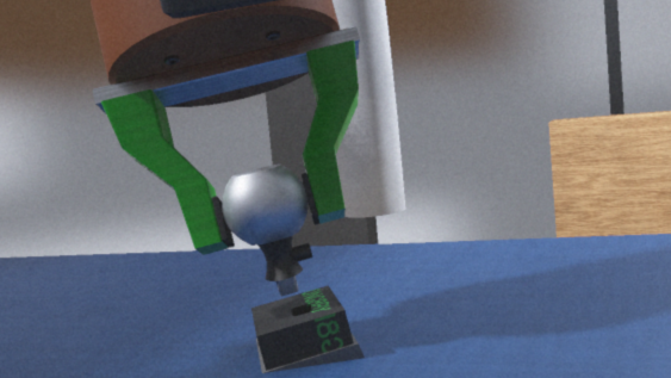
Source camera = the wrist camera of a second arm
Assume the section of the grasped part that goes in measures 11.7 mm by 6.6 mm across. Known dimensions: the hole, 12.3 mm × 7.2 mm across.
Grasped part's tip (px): (288, 290)
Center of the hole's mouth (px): (301, 310)
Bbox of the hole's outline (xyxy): [289, 303, 313, 317]
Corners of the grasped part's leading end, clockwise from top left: (278, 290), (296, 285), (299, 291), (281, 296)
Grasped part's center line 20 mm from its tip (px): (273, 235)
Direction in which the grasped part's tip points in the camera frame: [0.24, 0.96, 0.13]
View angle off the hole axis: 76°
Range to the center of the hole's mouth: 28.3 cm
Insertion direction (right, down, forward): [0.24, 0.96, 0.13]
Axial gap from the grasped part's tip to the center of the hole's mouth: 6.7 mm
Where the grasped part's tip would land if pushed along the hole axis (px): (293, 309)
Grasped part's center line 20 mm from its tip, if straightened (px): (273, 235)

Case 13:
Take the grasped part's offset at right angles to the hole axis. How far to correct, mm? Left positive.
-2.5 mm

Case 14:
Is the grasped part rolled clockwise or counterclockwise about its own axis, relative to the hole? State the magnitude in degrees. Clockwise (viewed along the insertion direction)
0°

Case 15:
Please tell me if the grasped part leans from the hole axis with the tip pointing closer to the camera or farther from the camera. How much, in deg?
0°

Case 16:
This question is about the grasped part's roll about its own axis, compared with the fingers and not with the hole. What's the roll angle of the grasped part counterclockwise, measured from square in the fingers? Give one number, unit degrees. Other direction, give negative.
4

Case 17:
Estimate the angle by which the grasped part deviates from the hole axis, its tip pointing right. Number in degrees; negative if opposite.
0

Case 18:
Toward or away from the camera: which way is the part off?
Away from the camera

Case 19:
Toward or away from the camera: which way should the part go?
Toward the camera
